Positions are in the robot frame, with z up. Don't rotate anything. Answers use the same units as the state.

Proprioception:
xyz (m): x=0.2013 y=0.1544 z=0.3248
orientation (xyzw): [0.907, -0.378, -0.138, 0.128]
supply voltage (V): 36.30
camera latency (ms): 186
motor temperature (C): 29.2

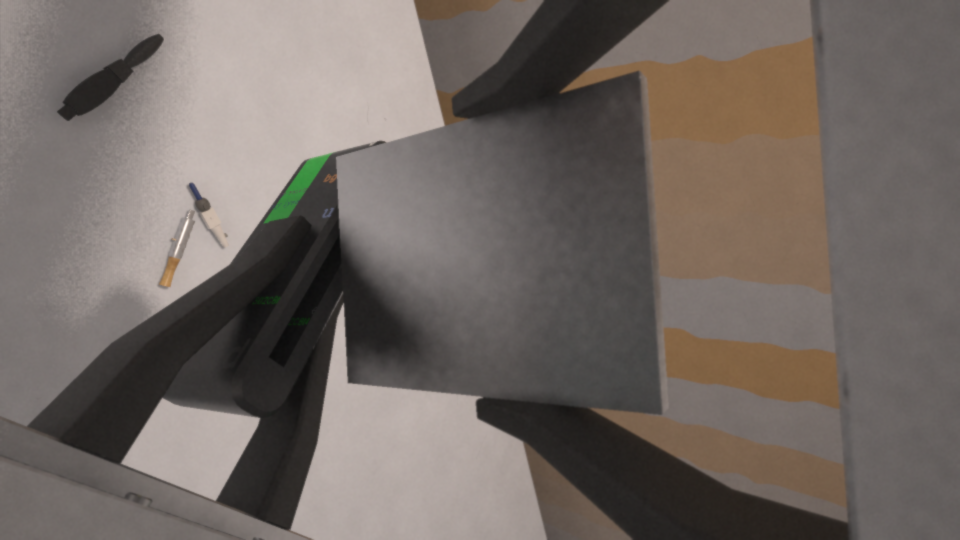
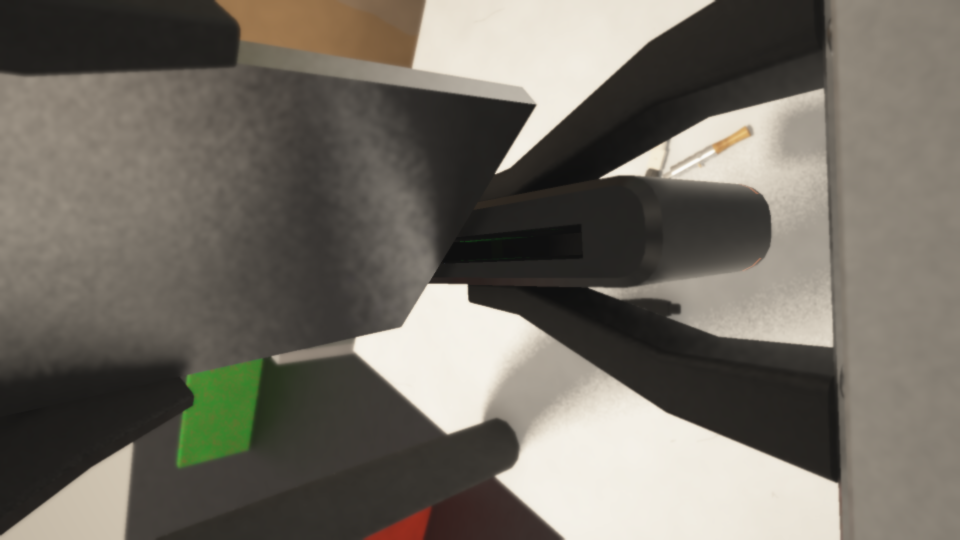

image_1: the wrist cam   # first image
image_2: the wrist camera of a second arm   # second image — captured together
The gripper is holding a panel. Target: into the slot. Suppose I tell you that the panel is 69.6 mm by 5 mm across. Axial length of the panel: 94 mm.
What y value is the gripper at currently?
0.1544 m

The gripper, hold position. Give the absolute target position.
x=0.2013 y=0.1544 z=0.3248
